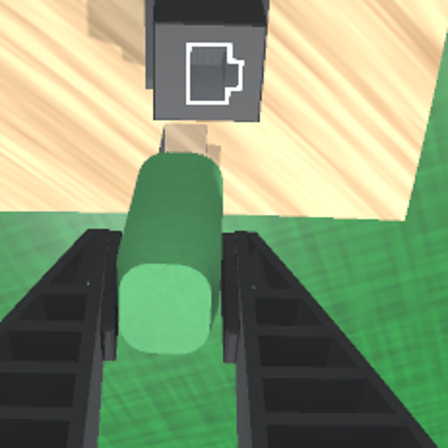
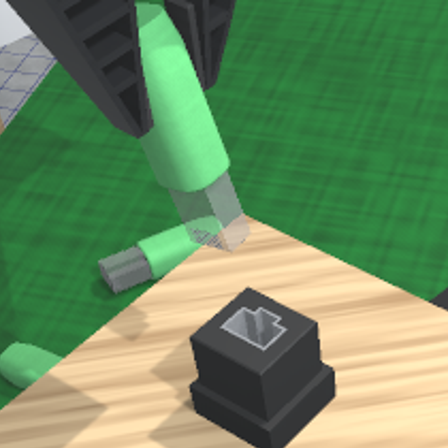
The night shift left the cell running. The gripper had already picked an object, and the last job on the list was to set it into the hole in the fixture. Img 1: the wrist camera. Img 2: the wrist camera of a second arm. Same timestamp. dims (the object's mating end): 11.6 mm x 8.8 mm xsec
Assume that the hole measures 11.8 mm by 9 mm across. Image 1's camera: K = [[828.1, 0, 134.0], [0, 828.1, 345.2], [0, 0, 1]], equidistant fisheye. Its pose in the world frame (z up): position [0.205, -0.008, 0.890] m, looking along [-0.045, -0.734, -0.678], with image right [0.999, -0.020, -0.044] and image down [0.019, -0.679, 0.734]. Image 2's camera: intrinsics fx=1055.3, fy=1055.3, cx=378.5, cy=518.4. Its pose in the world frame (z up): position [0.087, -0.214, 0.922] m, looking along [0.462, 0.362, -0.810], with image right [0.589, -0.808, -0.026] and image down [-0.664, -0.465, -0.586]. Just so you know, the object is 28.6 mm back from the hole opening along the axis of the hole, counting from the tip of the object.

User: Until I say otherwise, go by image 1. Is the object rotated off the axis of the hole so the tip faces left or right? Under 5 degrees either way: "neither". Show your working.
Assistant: Tip at (185, 157)
30 mm back along its center line: (173, 244)
If it were straight, that would be at (185, 287)
The difference has a component of 10.0 px left
At about 7.79 px/mm, that's 10.0 / 7.79 = 1.3 mm
Its tail end leans asin(1.3 / 30) = 2° that way, so its tip points right
Final answer: neither
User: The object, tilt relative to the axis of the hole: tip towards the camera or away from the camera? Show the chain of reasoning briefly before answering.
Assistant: Tip at (185, 157)
30 mm back along its center line: (173, 244)
If it were straight, that would be at (185, 287)
The difference has a component of 39.3 px towards the camera
At about 5.82 px/mm, that's 39.3 / 5.82 = 6.8 mm
Its tail end leans asin(6.8 / 30) = 13° that way, so its tip points away from the camera
Final answer: Away
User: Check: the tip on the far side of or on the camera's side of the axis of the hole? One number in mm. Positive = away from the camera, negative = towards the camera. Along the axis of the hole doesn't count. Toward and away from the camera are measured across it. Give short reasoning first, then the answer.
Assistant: Image 1: tip at (185, 157), hole at (208, 74)
Image 2: tip at (221, 238), hole at (253, 328)
Let g be the gap along the axis, d the offset away from image 1's camera, and s the offset to the right in image 1
s ≈ -4.4 mm
In image 1 it looks 13.0 mm out along the axis: 0.48 g + 0.88 d + 0.03 s = 13.0
In image 2 it looks 18.8 mm out along the axis: 0.73 g - 0.47 d + 0.5 s = 18.8
Solving: g = 28.4 mm, d = -0.6 mm
Final answer: -0.6
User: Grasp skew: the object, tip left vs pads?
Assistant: No
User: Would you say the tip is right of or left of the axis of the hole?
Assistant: Left
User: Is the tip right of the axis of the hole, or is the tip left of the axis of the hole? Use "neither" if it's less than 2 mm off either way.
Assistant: Left
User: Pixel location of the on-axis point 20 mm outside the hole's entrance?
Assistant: (211, 131)
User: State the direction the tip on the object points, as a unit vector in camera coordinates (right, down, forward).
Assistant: [0.10, -0.56, 0.82]
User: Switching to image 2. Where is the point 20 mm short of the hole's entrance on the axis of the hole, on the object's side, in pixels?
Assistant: (242, 259)
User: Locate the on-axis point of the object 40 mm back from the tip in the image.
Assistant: (143, 50)
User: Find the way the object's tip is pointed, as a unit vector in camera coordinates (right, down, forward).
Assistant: [0.24, 0.64, 0.73]
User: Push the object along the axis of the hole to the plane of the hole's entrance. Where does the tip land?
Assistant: (239, 339)
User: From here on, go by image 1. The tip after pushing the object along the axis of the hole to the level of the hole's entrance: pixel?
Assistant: (184, 72)
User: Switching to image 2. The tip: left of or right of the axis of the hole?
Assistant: Left
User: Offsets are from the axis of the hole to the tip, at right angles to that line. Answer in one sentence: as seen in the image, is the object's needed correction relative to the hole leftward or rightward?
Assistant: Its needed correction is rightward.
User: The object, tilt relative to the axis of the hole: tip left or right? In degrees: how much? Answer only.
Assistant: Right, 11 degrees
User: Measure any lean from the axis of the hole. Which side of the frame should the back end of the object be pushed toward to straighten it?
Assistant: Right
